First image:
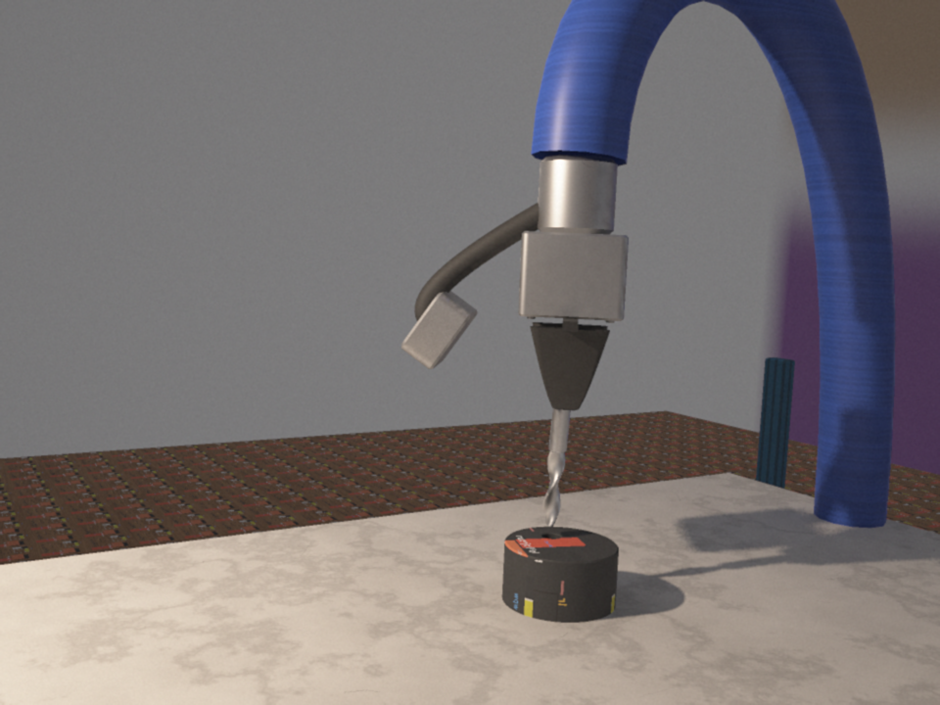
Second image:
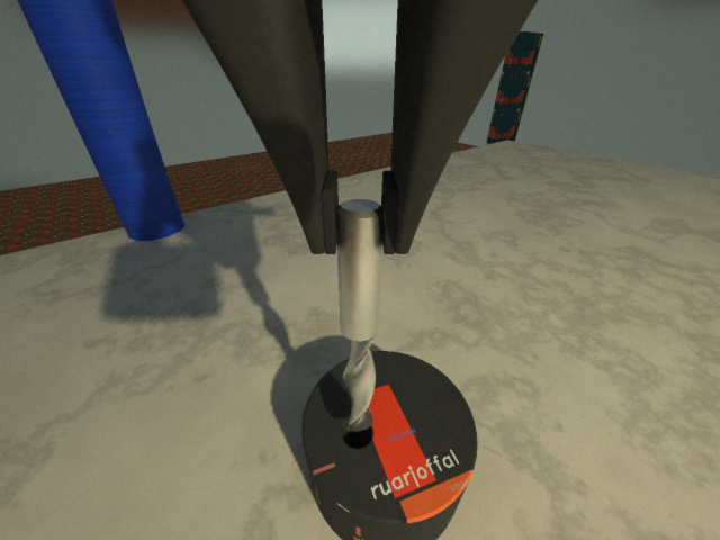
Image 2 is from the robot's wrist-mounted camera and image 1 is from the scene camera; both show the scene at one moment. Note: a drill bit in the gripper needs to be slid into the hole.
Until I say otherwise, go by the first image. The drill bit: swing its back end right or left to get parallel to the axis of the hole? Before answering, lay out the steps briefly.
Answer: Bottom at (549, 523)
50 mm back along its center line: (558, 443)
If it were straight, that would be at (554, 442)
The difference has a component of 4.2 px right
At about 1.67 px/mm, that's 4.2 / 1.67 = 2.5 mm
Its back end leans asin(2.5 / 50) = 3° that way, so its bottom points left
Final answer: left
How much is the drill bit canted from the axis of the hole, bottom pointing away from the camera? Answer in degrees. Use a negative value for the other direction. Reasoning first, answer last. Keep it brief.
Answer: If it were straight, the drill bit would be seen about 74° from end-on
It's seen about 73° from end-on
Its back end leans 74 - 73 = 1° towards the camera, so its bottom points away from the camera
Final answer: 1
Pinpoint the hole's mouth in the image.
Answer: (551, 536)
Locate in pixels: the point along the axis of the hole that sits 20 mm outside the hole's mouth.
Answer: (553, 504)
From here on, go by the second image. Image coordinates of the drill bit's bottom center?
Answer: (358, 424)
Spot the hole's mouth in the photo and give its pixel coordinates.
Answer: (357, 431)
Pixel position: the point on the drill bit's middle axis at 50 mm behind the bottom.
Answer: (359, 316)
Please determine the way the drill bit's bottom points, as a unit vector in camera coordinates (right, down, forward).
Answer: [-0.01, 0.86, 0.51]
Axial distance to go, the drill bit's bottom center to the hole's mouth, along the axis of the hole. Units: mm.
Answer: 7.8 mm
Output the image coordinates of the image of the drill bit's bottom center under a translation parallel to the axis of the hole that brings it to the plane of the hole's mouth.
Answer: (358, 435)
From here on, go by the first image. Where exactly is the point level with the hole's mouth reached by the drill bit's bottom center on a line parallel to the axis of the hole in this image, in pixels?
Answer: (549, 536)
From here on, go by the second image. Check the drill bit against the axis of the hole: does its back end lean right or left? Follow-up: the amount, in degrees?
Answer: 0°
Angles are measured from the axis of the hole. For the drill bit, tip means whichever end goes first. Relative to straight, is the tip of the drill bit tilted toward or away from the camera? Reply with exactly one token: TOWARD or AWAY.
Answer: TOWARD
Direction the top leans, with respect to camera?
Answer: Away from the camera.
